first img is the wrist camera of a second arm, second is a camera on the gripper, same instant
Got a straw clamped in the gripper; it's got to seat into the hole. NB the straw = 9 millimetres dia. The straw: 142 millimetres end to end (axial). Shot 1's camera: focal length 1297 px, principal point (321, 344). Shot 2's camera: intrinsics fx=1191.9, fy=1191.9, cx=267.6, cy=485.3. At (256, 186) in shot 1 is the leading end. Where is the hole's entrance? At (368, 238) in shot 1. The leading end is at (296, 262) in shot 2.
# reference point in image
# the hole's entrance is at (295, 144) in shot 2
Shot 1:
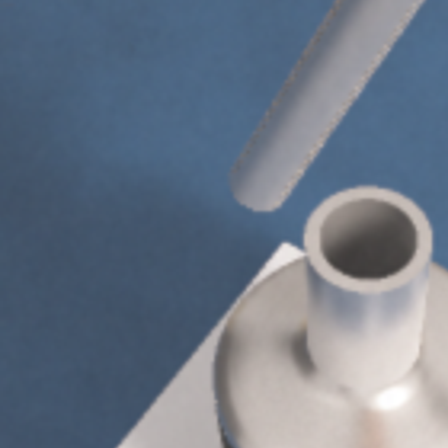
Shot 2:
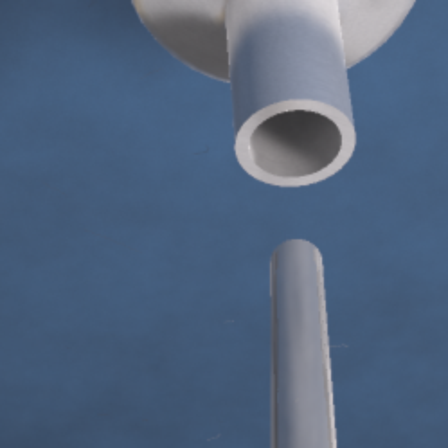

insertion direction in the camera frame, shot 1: [0.00, 0.50, 0.87]
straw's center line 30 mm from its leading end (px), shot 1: (342, 56)
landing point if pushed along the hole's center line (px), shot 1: (259, 228)
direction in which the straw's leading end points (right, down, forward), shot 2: [0.00, -0.61, 0.79]
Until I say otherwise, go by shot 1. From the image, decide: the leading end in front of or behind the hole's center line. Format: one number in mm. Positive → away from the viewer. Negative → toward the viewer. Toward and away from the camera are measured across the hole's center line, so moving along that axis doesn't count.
2.2
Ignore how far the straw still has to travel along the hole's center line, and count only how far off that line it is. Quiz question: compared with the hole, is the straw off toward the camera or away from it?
Away from it
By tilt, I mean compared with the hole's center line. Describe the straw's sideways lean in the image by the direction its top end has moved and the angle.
Right, 25°
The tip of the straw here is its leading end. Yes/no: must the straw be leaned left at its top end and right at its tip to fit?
yes
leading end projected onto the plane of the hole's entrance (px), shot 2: (291, 213)
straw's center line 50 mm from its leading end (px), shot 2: (302, 428)
